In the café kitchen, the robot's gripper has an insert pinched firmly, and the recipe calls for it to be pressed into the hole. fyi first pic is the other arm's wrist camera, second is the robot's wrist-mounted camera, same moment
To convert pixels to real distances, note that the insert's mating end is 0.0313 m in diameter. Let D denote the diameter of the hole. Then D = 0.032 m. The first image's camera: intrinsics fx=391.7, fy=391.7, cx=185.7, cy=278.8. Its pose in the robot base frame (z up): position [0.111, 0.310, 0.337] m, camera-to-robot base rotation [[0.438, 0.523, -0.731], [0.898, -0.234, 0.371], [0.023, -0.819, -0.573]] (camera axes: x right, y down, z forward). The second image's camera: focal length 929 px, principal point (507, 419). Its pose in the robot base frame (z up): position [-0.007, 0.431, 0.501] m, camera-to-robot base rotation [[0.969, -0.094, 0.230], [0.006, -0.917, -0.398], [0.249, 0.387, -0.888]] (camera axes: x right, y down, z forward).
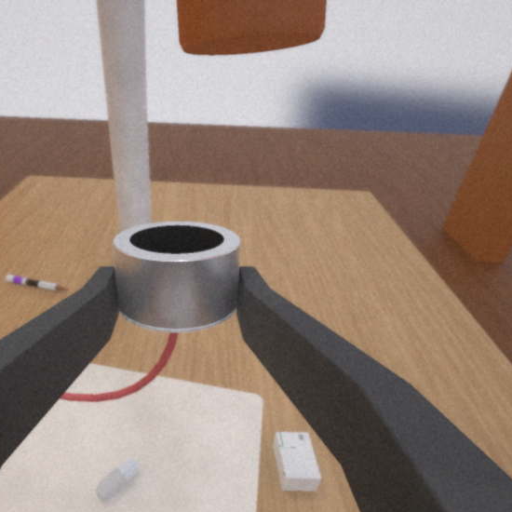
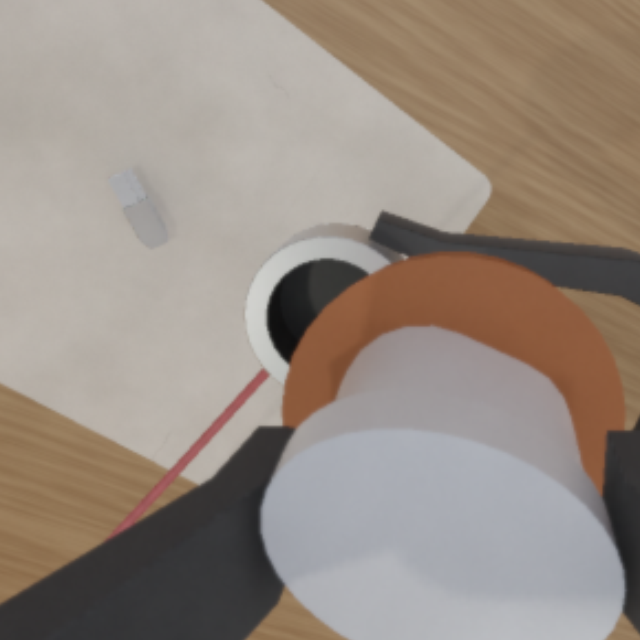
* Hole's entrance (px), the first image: (176, 237)
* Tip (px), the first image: (249, 45)
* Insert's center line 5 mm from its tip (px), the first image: (249, 19)
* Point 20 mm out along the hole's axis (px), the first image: (176, 177)
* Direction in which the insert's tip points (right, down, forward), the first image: [0.07, 0.92, 0.40]
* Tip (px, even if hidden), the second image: (458, 363)
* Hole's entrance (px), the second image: (330, 321)
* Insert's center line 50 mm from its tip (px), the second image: (451, 476)
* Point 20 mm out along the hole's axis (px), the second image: (320, 341)
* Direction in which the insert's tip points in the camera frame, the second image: [-0.03, -0.39, 0.92]
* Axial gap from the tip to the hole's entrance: 52.9 mm
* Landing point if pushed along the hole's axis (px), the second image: (455, 305)
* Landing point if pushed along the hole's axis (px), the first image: (237, 267)
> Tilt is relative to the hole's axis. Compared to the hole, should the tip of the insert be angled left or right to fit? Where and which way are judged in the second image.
Left.
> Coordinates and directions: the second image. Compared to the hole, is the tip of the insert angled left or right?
Right.
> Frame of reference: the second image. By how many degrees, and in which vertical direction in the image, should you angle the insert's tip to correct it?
3° down
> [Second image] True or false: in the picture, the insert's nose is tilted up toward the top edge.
True
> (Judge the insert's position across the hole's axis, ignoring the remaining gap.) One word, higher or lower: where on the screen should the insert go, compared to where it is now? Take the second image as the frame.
lower
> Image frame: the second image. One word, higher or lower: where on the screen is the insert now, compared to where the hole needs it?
higher
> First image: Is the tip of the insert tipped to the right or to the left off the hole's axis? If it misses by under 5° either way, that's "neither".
neither
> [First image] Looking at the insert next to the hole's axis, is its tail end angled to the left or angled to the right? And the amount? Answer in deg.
Left, 4°
